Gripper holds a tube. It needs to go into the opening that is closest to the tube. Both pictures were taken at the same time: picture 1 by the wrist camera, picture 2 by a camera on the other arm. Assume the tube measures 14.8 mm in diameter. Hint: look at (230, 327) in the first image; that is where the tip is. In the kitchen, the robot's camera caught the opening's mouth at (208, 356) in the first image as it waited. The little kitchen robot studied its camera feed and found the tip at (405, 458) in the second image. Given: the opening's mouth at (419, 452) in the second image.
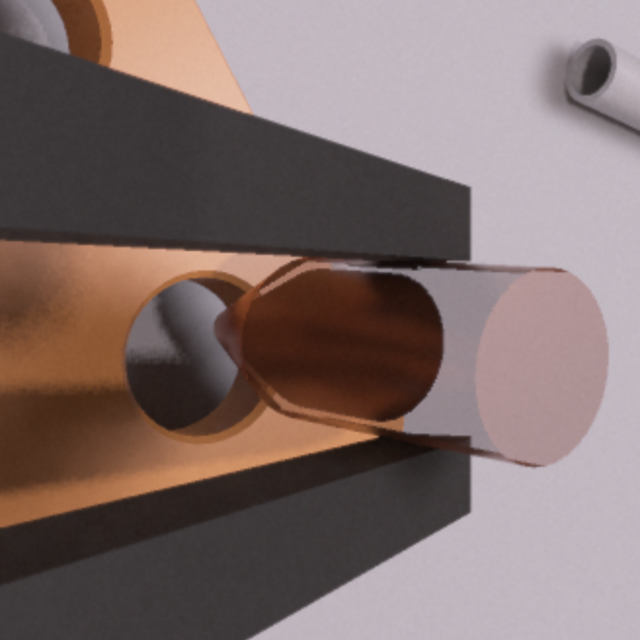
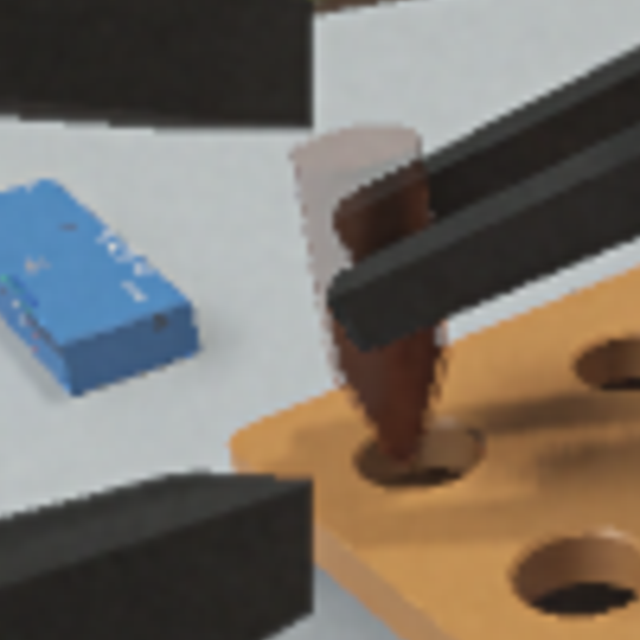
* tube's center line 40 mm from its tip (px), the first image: (537, 366)
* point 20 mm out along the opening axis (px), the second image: (401, 310)
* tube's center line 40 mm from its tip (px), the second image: (357, 154)
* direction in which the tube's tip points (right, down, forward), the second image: [0.11, 0.93, 0.36]
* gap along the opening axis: 1 mm
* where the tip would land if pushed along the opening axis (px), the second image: (406, 466)
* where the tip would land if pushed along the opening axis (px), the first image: (224, 327)

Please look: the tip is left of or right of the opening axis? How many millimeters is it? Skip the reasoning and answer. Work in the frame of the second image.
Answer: left, 2 mm

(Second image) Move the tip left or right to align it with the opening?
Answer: right

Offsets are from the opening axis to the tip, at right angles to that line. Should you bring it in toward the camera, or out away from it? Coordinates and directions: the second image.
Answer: Out away from it

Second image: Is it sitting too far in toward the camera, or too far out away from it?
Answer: Too far in toward the camera

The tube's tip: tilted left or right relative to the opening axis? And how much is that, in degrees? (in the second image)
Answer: right, 1°

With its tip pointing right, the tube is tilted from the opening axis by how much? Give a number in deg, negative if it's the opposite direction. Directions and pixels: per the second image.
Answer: 1

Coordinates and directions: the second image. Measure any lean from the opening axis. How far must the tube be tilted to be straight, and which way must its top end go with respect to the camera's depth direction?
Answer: 3 degrees, top end toward the camera
